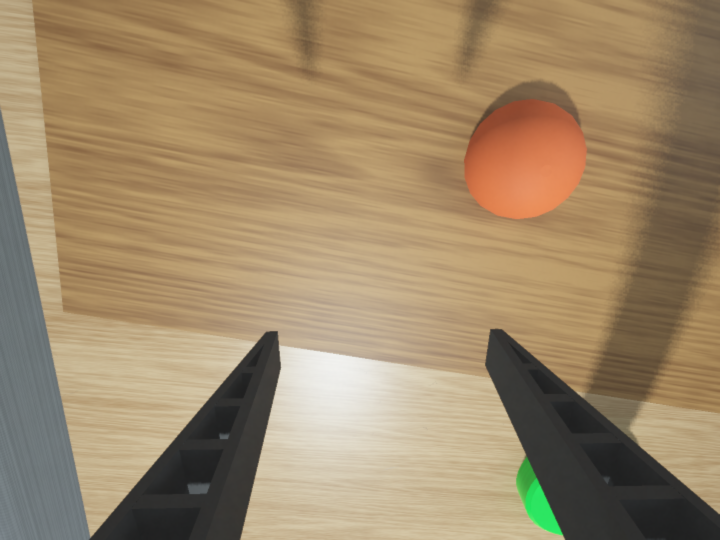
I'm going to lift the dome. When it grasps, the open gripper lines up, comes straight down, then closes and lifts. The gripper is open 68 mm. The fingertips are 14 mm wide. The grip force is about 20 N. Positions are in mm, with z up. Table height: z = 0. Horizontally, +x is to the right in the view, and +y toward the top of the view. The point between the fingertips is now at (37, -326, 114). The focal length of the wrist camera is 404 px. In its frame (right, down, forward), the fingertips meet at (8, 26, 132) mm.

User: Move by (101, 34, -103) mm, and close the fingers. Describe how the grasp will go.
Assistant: A finger hits the dome on the way in.

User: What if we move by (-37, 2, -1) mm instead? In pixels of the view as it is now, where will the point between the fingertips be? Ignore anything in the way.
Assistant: (270, 342)

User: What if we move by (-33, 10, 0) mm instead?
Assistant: (281, 324)

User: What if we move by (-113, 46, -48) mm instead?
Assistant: (85, 179)

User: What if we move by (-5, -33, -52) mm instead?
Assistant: (363, 343)
